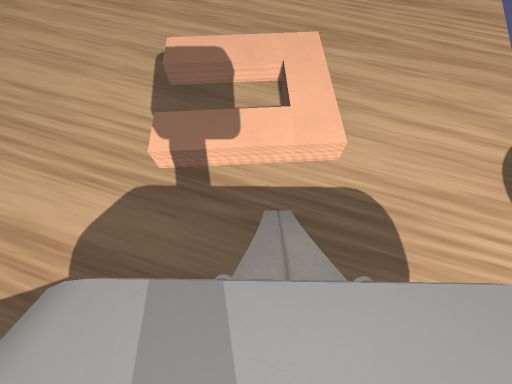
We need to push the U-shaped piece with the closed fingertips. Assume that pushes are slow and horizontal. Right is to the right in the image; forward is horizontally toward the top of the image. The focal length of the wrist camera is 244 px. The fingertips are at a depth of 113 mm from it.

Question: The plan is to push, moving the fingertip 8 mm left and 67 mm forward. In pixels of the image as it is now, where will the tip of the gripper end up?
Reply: (259, 107)

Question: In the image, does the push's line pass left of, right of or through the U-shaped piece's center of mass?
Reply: Through it

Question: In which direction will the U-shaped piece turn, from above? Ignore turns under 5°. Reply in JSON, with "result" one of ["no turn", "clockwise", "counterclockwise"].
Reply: {"result": "no turn"}
